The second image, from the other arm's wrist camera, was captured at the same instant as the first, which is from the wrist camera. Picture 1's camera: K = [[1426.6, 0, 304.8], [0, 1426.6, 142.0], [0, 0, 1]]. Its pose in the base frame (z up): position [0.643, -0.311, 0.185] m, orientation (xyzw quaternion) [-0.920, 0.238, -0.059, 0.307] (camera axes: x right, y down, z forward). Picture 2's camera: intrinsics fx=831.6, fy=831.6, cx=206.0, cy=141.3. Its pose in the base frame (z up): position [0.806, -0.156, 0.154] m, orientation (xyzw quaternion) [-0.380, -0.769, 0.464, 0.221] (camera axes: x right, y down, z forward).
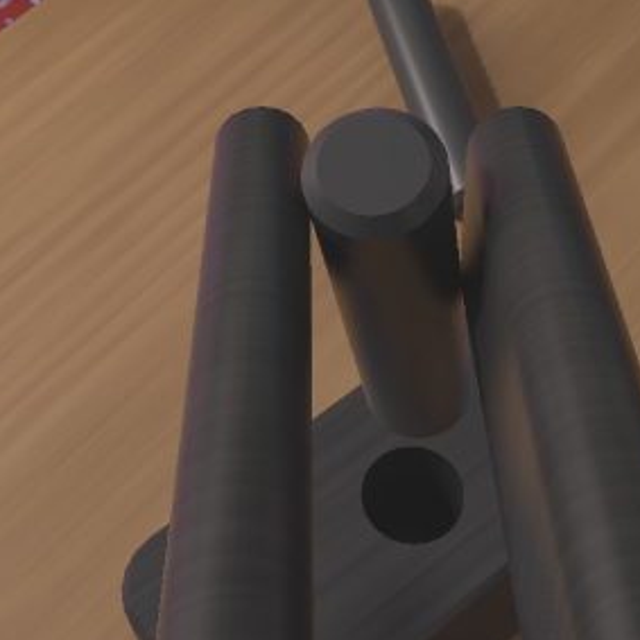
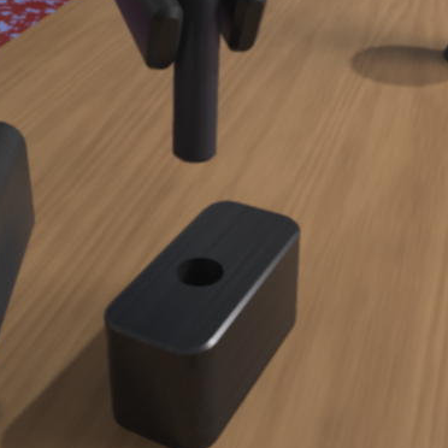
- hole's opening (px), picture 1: (412, 494)
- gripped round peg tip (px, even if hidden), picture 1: (419, 390)
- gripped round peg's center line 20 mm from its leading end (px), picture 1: (403, 310)
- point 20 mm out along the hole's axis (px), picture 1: (417, 417)
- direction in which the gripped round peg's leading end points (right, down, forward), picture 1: [0.14, 0.48, 0.87]
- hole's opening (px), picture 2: (199, 271)
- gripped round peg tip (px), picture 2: (194, 157)
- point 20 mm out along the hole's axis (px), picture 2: (198, 201)
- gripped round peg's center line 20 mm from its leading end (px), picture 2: (196, 71)
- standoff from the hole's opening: 30.6 mm
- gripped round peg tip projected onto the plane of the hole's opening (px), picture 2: (196, 266)
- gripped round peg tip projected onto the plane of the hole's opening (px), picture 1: (411, 513)
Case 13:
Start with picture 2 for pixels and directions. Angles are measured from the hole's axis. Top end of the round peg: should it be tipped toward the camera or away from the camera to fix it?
toward
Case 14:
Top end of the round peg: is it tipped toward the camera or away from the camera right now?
away
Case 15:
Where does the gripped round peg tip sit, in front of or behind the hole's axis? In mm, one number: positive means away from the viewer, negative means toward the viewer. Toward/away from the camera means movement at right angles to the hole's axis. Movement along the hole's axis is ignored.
2.2
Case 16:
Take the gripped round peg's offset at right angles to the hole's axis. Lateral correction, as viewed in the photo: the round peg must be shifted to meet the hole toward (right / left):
Right
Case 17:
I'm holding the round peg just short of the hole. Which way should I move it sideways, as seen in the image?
Right.
